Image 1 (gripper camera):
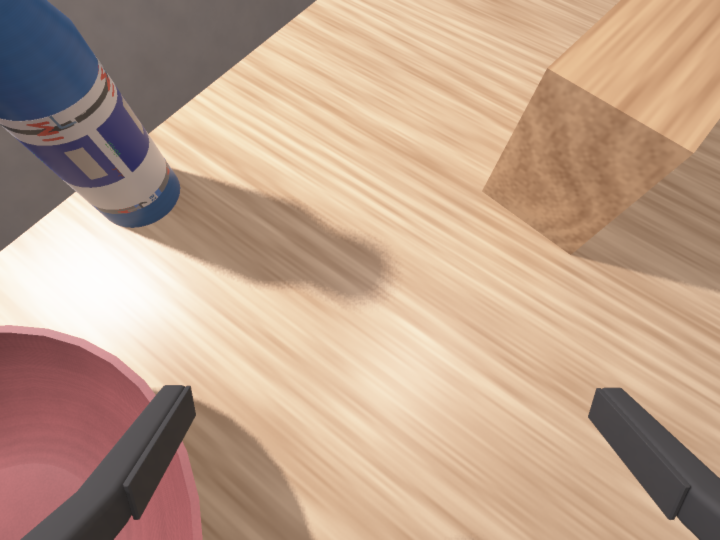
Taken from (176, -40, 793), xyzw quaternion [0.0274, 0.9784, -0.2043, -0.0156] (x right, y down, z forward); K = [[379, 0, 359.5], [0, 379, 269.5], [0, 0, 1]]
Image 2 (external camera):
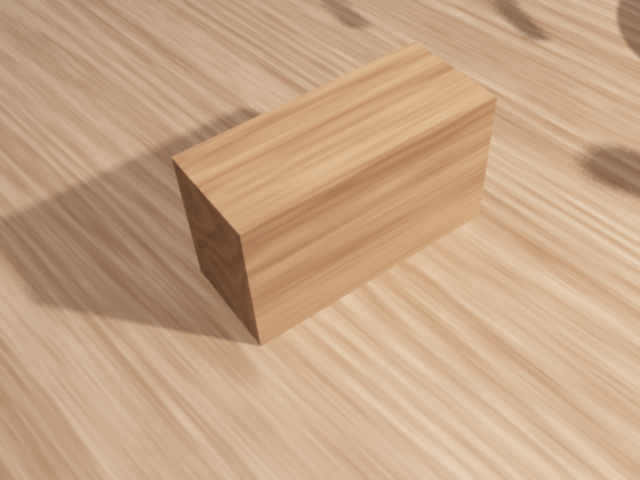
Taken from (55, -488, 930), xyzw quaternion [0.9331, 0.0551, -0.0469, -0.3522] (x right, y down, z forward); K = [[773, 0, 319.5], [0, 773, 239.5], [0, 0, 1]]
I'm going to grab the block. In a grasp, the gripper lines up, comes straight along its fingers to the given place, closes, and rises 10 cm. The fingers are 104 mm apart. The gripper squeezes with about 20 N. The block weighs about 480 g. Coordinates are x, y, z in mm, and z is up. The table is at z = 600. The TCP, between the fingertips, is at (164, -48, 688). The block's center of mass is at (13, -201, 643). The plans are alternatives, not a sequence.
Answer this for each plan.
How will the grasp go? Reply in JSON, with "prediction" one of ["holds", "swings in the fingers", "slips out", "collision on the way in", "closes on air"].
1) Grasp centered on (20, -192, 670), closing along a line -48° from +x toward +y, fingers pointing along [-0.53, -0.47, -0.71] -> {"prediction": "holds"}
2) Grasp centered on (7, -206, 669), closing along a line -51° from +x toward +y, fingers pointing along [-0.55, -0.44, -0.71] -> {"prediction": "holds"}
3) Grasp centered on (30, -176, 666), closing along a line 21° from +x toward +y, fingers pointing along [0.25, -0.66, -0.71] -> {"prediction": "collision on the way in"}
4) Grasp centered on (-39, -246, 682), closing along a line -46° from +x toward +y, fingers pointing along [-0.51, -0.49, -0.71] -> {"prediction": "swings in the fingers"}
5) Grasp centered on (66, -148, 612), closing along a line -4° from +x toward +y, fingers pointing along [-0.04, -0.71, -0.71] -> {"prediction": "slips out"}
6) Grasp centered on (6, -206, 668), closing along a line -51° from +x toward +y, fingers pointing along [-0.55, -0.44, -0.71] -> {"prediction": "holds"}
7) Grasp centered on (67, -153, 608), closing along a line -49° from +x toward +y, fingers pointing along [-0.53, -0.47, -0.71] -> {"prediction": "swings in the fingers"}
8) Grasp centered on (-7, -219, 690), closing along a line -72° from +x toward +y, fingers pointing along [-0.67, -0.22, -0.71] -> {"prediction": "closes on air"}
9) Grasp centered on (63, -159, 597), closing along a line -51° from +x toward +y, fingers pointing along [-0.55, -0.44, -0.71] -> {"prediction": "collision on the way in"}
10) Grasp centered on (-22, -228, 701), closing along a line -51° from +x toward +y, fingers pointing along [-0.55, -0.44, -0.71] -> {"prediction": "closes on air"}
